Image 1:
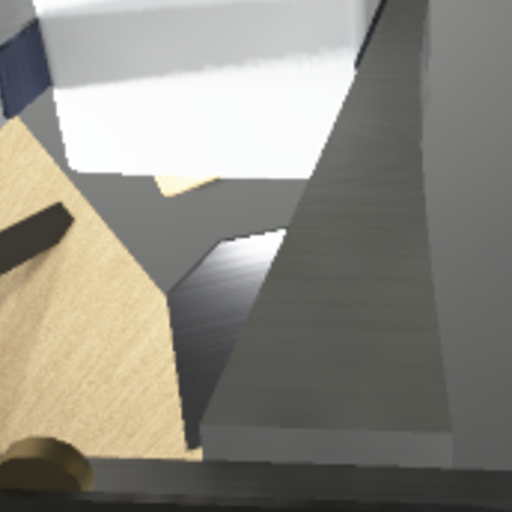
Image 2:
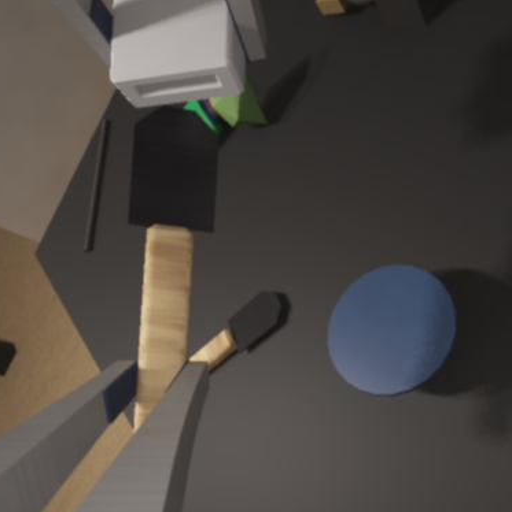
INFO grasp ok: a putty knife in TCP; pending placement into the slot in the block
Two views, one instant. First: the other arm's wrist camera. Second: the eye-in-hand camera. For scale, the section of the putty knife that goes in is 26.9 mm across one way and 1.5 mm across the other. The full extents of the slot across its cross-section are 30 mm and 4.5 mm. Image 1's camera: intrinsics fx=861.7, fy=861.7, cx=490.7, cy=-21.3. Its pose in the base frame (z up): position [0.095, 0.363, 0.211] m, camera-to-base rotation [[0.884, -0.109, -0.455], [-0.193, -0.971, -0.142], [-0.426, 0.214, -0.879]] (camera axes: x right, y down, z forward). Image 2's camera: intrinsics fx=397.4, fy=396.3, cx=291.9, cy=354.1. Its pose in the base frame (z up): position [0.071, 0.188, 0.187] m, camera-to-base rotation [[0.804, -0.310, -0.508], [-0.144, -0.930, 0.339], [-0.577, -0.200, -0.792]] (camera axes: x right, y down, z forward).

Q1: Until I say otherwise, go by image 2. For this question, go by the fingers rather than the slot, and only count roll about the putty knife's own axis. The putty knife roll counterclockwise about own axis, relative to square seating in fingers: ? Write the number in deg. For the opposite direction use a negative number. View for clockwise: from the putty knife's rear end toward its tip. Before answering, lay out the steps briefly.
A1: Across its tip, its midline runs from (163, 105) to (195, 111)
Square in the fingers, that would run from (163, 107) to (195, 109)
So it's rolled about 11° clockwise
Answer: -11

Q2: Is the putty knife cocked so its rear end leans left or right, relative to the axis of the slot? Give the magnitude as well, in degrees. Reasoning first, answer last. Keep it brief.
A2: Tip at (179, 108)
50 mm back along its center line: (170, 256)
If it were straight, that would be at (174, 256)
The difference has a component of 4.5 px left
At about 3.21 px/mm, that's 4.5 / 3.21 = 1.4 mm
Its rear end leans asin(1.4 / 50) = 2° that way, so its tip points right
Answer: Left, 2 deg

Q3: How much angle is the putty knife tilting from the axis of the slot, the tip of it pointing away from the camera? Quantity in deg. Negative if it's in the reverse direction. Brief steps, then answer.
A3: Tip at (179, 108)
50 mm back along its center line: (170, 256)
If it were straight, that would be at (174, 256)
The difference has a component of 0.8 px away from the camera
At about 0.85 px/mm, that's 0.8 / 0.85 = 0.9 mm
Its rear end leans asin(0.9 / 50) = 1° that way, so its tip points toward the camera
Answer: -1

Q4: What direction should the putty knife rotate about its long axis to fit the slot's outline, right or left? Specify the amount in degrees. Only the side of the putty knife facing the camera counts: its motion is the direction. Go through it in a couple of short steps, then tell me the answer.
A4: Across its tip, its midline runs from (163, 105) to (195, 111)
Matched to the slot, that would run from (165, 109) to (194, 107)
So it's rolled about 23° right
Answer: Left, 23 deg

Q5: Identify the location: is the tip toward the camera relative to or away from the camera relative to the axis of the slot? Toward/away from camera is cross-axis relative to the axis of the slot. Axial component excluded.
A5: Toward

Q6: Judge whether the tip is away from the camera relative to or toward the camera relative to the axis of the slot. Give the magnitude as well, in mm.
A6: Toward, 5.7 mm
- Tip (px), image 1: (255, 234)
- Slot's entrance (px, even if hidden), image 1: (231, 154)
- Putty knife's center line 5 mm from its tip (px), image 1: (257, 260)
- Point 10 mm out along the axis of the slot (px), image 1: (238, 207)
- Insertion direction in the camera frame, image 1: [0.02, -0.92, -0.40]
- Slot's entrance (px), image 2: (176, 86)
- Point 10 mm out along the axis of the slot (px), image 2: (175, 114)
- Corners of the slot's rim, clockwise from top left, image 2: (133, 87), (214, 75), (219, 85), (141, 96)
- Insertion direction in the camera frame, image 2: [0.02, -1.00, 0.05]
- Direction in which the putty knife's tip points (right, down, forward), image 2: [0.05, -1.00, 0.04]
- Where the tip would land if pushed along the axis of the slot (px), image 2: (180, 75)
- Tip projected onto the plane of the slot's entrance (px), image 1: (248, 172)
